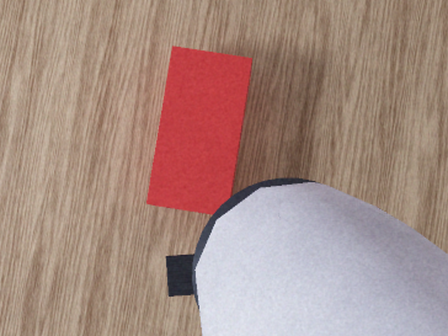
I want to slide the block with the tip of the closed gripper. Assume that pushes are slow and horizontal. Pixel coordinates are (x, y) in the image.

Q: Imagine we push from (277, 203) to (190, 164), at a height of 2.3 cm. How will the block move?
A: It slides, and turns clockwise by about 35° (seen from above).

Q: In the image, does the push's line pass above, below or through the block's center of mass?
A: Below it

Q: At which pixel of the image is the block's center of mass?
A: (201, 134)
